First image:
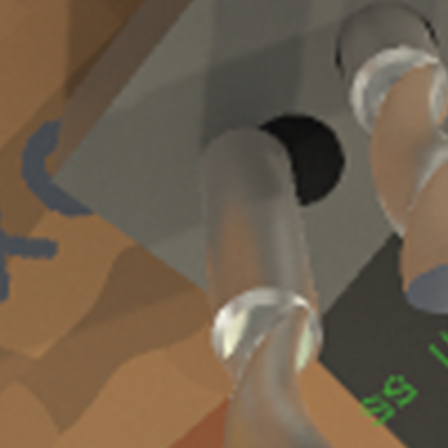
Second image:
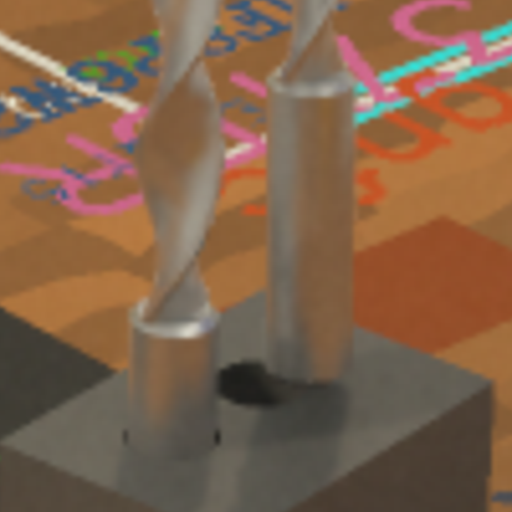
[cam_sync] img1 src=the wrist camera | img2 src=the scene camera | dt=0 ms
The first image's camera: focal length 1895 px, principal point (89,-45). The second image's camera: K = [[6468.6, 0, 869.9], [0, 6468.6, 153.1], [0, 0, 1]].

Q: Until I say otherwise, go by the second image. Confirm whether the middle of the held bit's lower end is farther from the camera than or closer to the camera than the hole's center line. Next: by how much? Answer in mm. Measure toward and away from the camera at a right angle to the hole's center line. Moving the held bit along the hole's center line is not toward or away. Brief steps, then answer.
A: The second image: leading end at (308,372), hole at (259,384)
The first image: leading end at (244,166), hole at (294,161)
Let g be the gap along the axis, d the offset away from the second image's camera, and s the offset to the right in the second image
s ≈ 4.8 mm
In the second image it looks 1.3 mm out along the axis: 0.87 g + 0.49 d = 1.3
In the first image it looks -0.2 mm out along the axis: 0.35 g + 0.92 d - 0.16 s = -0.2
Solving: g = 1.5 mm, d = 0.1 mm
Final answer: farther, 0.1 mm
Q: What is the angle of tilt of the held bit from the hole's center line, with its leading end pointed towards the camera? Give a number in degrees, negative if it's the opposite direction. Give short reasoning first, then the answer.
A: Leading end at (308,372)
30 mm back along its center line: (311,88)
If it were straight, that would be at (319,100)
The difference has a component of 12.4 px farther from the camera
At about 4.65 px/mm, that's 12.4 / 4.65 = 2.7 mm
Its tail end leans asin(2.7 / 30) = 5° that way, so its leading end points closer to the camera
Final answer: 5
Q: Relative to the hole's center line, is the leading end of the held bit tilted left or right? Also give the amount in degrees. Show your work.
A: Leading end at (308,372)
30 mm back along its center line: (311,88)
If it were straight, that would be at (319,100)
The difference has a component of 8.3 px left
At about 10.41 px/mm, that's 8.3 / 10.41 = 0.8 mm
Its tail end leans asin(0.8 / 30) = 2° that way, so its leading end points right
Final answer: right, 2 deg
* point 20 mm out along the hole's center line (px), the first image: (308,243)
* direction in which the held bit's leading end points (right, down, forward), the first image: [0.02, -0.33, 0.94]
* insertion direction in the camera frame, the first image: [0.05, -0.25, 0.97]
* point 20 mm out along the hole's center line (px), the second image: (265,203)
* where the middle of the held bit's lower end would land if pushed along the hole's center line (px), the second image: (308,385)
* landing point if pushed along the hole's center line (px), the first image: (243,160)
